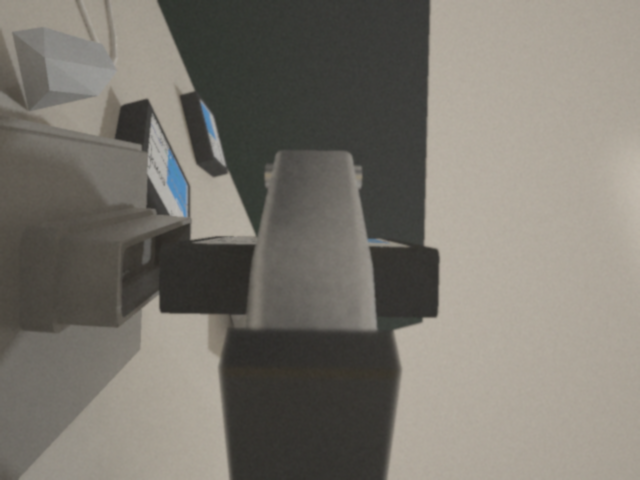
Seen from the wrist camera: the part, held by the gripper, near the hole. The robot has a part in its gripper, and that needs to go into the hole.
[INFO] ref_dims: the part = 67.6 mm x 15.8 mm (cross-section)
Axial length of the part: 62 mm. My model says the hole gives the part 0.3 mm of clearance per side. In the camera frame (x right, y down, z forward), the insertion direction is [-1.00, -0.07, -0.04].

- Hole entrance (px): (163, 260)
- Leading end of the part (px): (195, 266)
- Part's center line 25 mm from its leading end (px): (281, 267)
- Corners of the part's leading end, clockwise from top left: (159, 244), (218, 235), (217, 279), (158, 315)
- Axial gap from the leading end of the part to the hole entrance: 9.8 mm
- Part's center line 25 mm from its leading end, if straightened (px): (281, 272)

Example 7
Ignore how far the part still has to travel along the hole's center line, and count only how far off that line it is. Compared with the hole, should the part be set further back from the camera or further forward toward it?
Further back

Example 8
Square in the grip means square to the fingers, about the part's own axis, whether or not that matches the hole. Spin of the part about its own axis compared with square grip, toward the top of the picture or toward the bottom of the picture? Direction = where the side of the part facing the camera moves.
Up

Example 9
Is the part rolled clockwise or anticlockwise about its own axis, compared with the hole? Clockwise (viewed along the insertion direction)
Clockwise

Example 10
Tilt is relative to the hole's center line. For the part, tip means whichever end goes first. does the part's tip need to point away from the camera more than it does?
no

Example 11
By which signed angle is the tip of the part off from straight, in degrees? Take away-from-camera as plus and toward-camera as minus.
+2°
